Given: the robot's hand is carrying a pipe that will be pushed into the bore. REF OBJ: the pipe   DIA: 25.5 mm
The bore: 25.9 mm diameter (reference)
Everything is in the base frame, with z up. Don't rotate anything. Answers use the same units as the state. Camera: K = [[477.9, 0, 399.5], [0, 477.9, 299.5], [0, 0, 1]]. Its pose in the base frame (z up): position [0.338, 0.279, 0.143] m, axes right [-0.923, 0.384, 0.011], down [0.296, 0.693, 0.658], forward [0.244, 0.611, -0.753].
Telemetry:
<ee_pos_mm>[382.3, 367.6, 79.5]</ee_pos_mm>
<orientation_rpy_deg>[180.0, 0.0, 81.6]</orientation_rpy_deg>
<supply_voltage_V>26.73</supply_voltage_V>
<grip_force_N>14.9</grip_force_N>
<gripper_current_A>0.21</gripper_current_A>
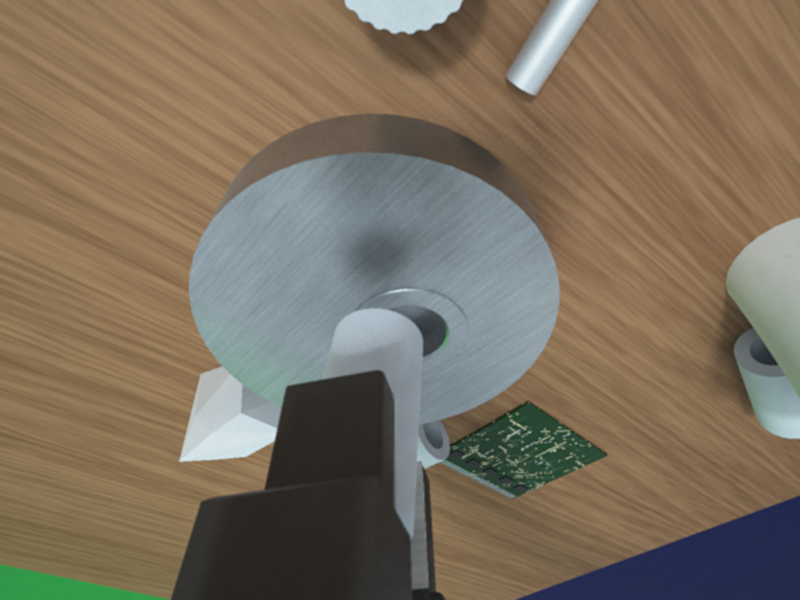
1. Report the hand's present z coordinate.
79.5 mm
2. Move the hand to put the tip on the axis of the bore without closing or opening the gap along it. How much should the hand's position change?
[-2.0, 19.5, 0.0]
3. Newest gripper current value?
0.21 A
